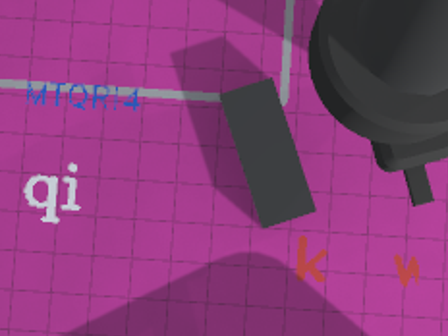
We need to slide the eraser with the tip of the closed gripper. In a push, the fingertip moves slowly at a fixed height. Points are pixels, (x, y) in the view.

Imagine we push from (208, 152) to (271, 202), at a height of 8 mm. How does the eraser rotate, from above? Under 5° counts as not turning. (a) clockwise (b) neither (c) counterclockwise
c
